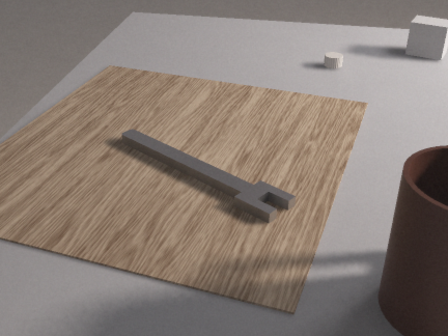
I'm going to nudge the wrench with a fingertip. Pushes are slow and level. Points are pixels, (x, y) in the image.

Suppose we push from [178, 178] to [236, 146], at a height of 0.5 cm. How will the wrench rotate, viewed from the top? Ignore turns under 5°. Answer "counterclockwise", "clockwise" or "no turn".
clockwise
